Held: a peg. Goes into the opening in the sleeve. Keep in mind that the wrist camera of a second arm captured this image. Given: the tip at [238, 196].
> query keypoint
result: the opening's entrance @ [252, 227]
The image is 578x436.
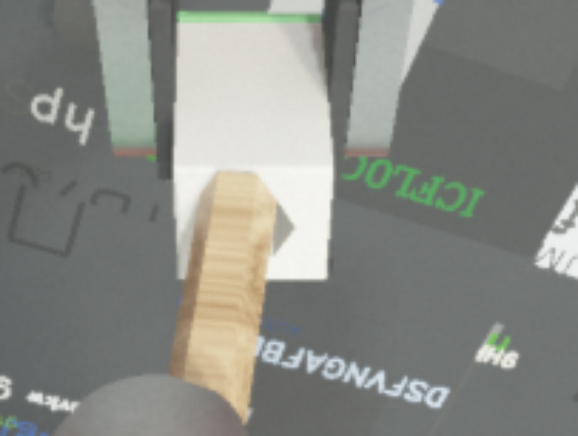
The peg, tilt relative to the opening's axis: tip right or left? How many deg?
8° right
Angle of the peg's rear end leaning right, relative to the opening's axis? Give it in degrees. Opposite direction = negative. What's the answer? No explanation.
-8
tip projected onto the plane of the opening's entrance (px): [238, 191]
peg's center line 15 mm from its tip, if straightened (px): [240, 302]
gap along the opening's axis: 1 mm
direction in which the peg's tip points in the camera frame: [0.11, -0.87, 0.48]
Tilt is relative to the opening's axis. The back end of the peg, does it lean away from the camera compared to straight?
Yes
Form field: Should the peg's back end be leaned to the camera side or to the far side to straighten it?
The back end should be leaned 8° to the camera side.
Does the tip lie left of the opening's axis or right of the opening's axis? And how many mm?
1 mm left
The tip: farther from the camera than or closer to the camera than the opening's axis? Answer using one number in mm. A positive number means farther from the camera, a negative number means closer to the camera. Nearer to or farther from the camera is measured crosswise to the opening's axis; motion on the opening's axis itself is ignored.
-5
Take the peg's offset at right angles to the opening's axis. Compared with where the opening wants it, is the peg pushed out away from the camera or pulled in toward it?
Pulled in
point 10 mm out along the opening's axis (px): [254, 296]
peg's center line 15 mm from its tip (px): [219, 318]
